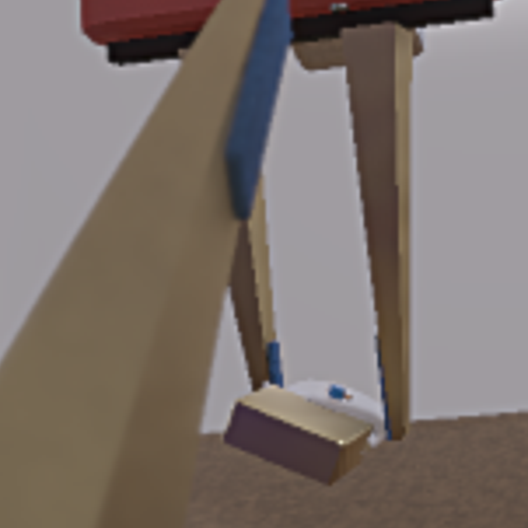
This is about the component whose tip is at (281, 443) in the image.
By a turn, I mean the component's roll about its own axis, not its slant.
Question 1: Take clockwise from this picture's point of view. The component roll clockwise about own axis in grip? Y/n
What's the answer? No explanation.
yes
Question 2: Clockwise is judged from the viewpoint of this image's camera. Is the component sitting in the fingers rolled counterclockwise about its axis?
no
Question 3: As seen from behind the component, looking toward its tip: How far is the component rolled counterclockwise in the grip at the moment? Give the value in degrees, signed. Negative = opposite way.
26
